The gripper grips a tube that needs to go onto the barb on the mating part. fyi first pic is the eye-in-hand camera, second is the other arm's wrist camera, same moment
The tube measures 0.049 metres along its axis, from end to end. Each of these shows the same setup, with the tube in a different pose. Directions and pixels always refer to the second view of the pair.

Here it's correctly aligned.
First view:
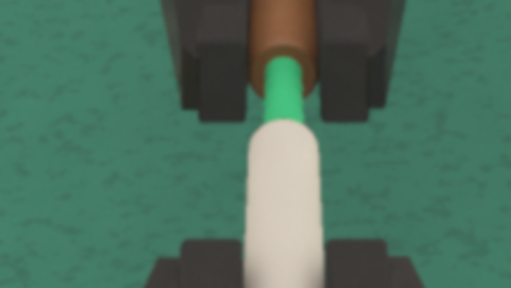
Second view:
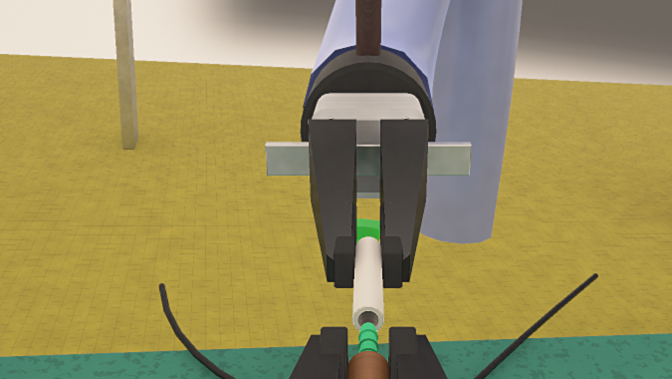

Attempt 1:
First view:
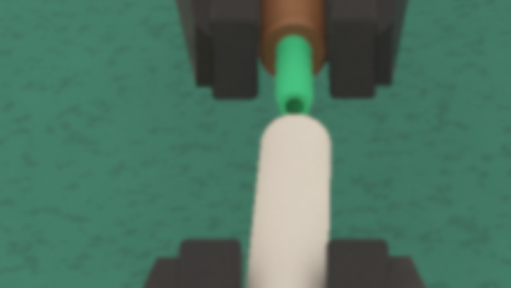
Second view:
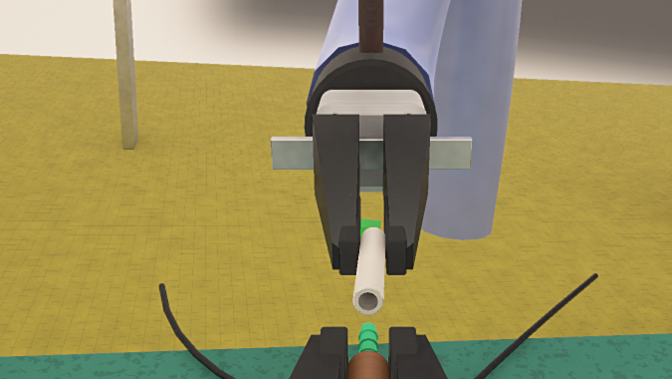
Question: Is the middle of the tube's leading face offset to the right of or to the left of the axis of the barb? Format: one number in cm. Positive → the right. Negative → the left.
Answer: 0.0
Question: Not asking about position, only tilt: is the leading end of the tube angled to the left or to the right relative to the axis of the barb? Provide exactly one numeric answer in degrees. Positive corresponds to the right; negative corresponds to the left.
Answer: -2
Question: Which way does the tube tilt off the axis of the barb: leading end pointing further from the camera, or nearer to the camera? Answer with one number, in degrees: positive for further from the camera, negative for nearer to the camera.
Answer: -1
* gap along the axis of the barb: 1.4 cm
